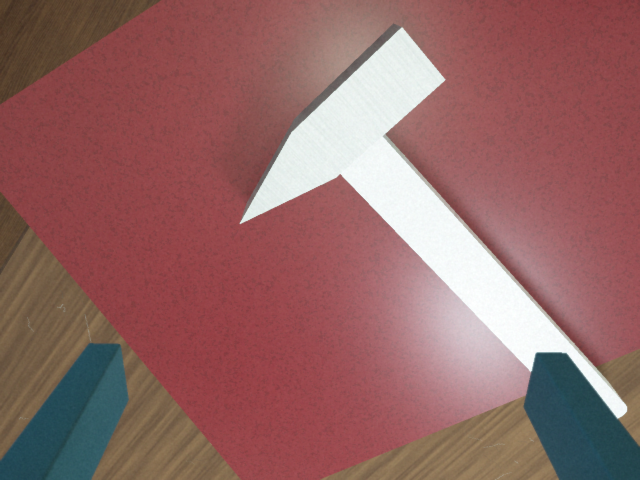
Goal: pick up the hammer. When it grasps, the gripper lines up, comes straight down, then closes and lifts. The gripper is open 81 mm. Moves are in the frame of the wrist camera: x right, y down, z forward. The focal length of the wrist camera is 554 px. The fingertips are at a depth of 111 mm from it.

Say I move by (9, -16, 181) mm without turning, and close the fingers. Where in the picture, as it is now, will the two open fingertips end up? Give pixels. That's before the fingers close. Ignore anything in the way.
(263, 260) and (416, 263)

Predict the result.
A finger hits the hammer on the way in.

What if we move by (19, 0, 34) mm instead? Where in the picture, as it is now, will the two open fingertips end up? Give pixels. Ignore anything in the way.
(244, 342) and (553, 348)

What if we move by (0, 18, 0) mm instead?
(124, 461) and (529, 468)

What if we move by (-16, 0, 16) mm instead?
(82, 356) and (435, 362)
